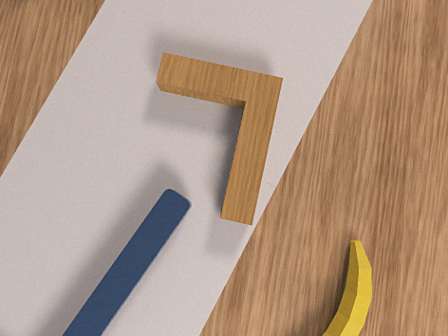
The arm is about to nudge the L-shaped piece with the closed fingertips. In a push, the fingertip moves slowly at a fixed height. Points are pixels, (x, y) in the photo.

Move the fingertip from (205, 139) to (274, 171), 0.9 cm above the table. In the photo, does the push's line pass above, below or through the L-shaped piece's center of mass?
Below it

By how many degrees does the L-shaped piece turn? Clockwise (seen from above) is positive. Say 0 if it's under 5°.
-19
